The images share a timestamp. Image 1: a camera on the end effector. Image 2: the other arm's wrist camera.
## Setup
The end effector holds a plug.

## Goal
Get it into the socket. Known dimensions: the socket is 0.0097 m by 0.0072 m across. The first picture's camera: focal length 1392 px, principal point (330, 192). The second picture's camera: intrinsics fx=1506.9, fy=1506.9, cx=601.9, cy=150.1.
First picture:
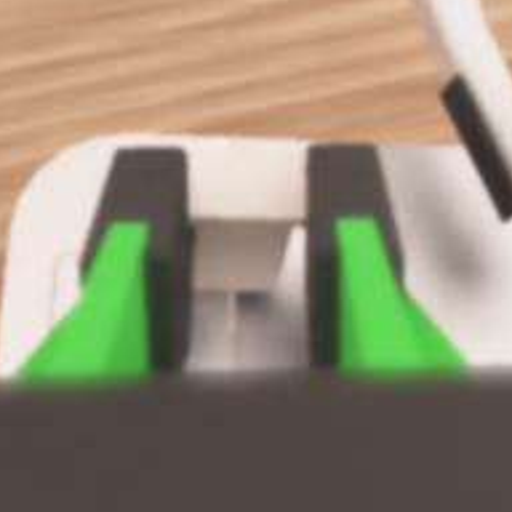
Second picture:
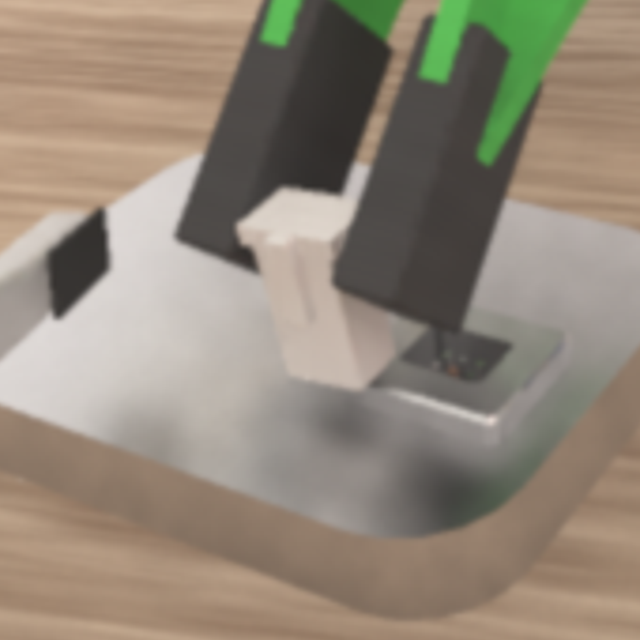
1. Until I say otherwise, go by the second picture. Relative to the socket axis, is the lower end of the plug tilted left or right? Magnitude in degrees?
Right, 4°
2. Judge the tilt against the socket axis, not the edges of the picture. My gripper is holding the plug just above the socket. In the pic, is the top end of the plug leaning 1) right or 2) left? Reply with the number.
2
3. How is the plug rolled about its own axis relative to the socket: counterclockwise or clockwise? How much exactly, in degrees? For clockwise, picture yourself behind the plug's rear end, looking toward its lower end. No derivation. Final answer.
Counterclockwise, 2°
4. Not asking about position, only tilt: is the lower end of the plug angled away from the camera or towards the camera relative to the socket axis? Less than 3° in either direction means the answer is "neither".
neither
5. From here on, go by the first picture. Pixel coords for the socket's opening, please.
(141, 327)
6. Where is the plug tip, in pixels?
(232, 261)
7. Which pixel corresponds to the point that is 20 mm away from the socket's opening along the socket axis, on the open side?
(130, 247)
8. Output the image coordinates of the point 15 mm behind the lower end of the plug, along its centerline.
(245, 194)
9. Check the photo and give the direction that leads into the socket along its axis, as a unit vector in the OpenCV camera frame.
[-0.08, 0.43, 0.90]
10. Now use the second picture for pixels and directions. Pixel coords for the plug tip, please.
(342, 365)
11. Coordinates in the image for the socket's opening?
(456, 352)
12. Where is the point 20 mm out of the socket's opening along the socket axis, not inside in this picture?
(436, 178)
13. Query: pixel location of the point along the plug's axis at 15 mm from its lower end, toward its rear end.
(310, 236)
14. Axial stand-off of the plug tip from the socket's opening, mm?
0 mm
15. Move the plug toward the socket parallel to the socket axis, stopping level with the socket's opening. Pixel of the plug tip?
(343, 369)
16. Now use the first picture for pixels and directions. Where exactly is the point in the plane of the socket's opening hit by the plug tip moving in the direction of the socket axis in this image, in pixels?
(232, 263)
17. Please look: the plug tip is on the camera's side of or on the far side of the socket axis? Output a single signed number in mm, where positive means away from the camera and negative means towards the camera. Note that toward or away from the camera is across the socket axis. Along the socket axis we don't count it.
6
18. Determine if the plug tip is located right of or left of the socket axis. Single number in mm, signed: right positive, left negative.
9
